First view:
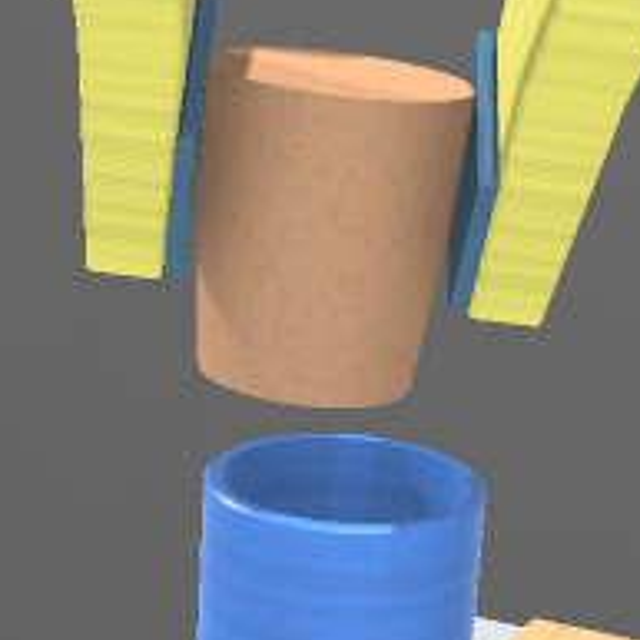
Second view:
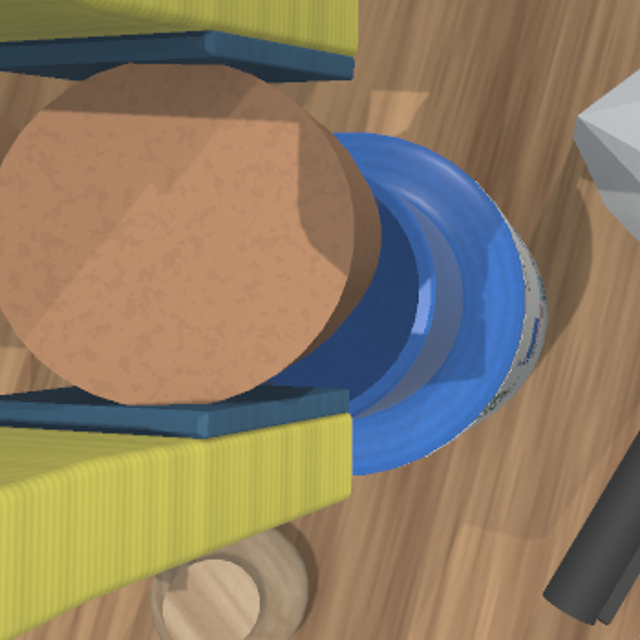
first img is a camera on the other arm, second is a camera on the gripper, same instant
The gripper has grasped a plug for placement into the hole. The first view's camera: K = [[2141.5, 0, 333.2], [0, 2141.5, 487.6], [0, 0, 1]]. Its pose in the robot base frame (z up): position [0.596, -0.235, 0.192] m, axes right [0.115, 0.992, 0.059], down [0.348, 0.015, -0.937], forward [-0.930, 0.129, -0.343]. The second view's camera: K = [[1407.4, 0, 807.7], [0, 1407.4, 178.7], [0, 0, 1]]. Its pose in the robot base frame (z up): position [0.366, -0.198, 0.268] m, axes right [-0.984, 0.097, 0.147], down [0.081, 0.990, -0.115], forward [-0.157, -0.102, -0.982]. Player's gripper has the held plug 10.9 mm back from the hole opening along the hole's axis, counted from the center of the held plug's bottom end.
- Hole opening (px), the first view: x=345, y=478
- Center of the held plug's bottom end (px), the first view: x=304, y=373
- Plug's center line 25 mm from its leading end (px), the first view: x=334, y=121
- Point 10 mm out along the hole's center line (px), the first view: x=351, y=383
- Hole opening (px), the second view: x=291, y=291
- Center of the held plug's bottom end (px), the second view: x=266, y=237
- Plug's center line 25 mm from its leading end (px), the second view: x=190, y=233
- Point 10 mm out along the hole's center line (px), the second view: x=268, y=288
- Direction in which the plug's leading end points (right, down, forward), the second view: [-0.15, 0.05, 0.99]
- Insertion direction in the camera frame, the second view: [-0.15, 0.12, 0.98]
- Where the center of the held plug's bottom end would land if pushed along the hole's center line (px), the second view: x=290, y=245
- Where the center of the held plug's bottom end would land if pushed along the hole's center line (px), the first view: x=298, y=476

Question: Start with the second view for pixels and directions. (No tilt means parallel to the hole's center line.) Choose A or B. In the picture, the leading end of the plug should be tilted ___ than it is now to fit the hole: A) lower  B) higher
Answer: A

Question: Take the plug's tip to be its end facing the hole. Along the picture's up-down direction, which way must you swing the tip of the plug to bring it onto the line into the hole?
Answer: Downward

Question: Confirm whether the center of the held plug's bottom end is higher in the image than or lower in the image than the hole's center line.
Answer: Higher

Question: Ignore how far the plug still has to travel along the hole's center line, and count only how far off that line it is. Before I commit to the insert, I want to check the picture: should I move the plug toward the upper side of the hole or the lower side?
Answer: Move it toward the lower side in the picture.
